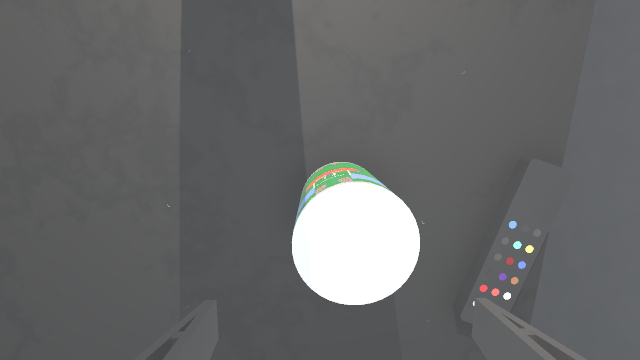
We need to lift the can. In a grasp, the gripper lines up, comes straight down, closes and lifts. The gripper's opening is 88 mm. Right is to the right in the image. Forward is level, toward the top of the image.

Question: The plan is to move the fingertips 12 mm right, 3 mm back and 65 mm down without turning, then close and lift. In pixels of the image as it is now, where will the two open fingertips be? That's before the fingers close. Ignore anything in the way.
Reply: [277, 252] and [436, 251]

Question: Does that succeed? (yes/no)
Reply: no

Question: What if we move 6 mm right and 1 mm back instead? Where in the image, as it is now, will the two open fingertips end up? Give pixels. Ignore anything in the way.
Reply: [234, 321] and [489, 319]

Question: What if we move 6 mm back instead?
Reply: [218, 333] and [471, 331]

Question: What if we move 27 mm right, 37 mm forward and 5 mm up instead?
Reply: [295, 217] and [577, 216]
